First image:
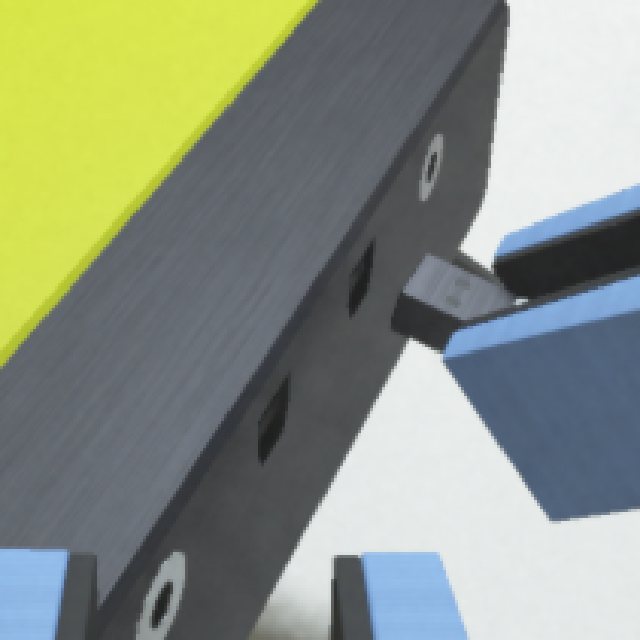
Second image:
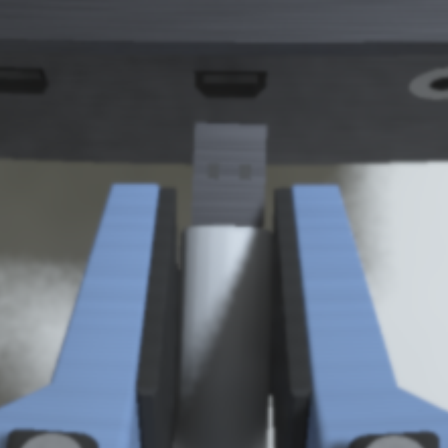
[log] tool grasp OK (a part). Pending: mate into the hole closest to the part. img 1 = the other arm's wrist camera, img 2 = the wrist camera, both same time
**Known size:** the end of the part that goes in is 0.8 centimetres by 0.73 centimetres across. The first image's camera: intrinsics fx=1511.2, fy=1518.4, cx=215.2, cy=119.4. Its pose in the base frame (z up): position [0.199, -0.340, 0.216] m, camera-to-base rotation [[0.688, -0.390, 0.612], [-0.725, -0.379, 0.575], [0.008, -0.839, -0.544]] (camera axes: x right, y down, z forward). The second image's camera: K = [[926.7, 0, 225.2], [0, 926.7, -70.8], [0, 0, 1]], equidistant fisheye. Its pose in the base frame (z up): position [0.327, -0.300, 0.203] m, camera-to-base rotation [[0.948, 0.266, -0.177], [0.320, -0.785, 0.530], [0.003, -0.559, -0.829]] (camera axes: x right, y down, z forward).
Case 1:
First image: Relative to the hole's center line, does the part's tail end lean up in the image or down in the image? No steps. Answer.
down
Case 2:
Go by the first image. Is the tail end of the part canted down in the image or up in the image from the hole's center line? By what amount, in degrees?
down, 9°
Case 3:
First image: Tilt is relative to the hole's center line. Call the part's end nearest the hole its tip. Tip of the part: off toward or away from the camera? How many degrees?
Toward, 6°
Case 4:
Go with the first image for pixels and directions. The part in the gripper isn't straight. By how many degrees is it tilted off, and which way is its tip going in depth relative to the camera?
6°, tip toward the camera
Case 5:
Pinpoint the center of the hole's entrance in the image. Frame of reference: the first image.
[360, 280]
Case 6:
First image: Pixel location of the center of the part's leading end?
[405, 293]
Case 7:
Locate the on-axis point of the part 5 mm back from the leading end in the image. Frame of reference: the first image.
[444, 312]
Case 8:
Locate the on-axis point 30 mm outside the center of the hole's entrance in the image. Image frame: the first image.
[612, 354]
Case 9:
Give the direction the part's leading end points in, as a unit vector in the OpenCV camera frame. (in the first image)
[-0.88, -0.40, 0.27]
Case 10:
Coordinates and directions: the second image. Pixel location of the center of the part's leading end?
[230, 128]
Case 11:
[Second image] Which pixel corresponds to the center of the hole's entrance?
[230, 85]
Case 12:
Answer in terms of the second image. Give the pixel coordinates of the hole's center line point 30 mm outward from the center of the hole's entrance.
[229, 335]
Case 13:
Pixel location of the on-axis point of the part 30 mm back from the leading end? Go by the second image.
[222, 386]
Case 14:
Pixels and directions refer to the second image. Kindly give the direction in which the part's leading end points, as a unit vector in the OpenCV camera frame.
[0.03, -0.92, 0.40]
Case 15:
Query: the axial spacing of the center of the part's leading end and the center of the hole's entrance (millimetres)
5.5 mm
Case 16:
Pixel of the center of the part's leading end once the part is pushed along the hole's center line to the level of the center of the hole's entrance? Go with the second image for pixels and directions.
[230, 85]
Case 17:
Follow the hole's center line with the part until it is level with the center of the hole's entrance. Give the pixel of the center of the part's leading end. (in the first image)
[361, 280]
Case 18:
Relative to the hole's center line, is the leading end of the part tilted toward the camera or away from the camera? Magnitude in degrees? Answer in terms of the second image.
toward, 10°
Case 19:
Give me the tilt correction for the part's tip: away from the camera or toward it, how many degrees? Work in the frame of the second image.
Away from the camera, 10°
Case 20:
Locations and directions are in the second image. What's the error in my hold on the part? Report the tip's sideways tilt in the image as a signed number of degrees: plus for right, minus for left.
2°
